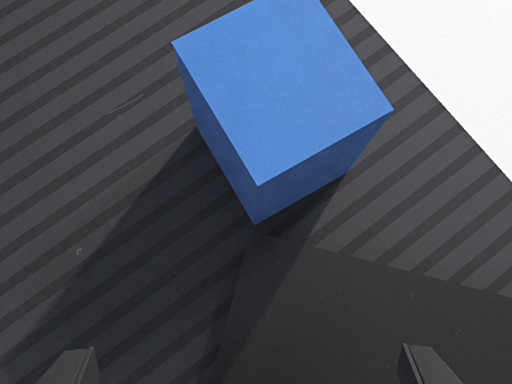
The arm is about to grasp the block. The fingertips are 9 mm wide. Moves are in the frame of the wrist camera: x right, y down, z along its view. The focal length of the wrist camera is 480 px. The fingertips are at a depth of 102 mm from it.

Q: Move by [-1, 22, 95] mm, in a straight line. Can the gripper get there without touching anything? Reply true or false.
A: false
